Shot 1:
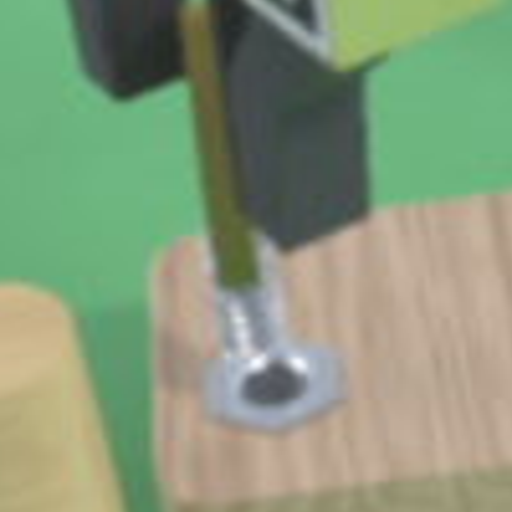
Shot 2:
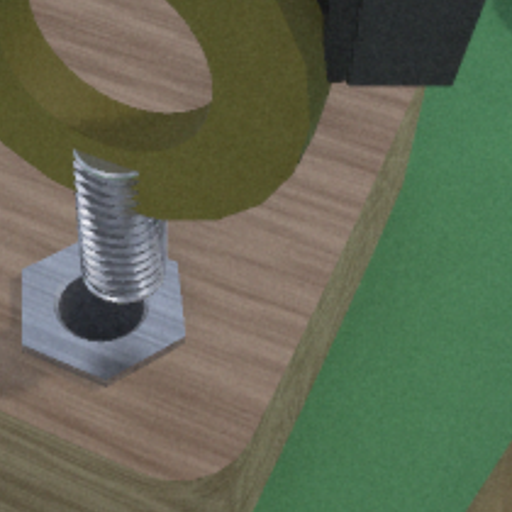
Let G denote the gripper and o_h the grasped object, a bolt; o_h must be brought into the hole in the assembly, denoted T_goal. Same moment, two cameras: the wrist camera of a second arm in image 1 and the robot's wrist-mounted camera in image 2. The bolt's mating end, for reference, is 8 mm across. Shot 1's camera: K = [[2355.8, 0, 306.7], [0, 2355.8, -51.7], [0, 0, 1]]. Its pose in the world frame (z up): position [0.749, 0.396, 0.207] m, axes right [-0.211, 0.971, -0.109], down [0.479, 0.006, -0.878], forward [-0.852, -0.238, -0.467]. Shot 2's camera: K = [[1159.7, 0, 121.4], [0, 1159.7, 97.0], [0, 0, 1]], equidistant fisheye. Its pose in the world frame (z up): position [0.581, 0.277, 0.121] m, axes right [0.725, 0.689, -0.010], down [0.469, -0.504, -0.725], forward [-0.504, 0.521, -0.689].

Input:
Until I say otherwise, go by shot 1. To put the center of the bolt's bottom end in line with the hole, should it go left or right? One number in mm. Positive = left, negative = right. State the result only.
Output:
-1.8
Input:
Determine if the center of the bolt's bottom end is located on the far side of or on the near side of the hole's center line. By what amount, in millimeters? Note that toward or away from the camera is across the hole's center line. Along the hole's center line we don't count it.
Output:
near side, 3.4 mm
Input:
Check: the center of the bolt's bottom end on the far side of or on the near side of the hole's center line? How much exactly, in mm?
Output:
near side, 3.4 mm
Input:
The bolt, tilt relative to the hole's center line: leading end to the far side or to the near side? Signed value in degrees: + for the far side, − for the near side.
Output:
-1
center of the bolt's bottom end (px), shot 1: (252, 341)
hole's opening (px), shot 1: (272, 381)
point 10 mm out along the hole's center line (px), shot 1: (263, 315)
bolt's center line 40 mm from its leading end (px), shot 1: (208, 49)
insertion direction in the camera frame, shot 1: [0.11, 0.88, 0.47]
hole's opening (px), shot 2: (101, 302)
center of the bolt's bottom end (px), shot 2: (123, 271)
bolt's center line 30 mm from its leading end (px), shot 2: (113, 16)
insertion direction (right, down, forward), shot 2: [0.01, 0.72, 0.69]
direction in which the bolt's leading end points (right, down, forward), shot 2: [0.03, 0.73, 0.68]
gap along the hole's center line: 8.9 mm
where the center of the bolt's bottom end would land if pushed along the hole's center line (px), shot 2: (124, 327)
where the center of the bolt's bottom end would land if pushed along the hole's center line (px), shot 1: (261, 400)
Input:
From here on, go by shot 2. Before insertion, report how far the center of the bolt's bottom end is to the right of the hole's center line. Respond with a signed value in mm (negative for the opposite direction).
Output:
2.2
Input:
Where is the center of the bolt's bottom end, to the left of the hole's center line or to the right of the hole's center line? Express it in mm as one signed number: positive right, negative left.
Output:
2.2
